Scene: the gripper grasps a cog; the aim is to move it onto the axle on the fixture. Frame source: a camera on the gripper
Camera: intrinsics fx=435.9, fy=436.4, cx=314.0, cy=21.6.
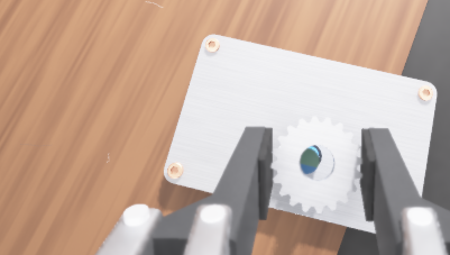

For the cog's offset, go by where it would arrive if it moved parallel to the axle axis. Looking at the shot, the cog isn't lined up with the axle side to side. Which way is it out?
Right
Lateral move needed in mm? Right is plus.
-3.2 mm
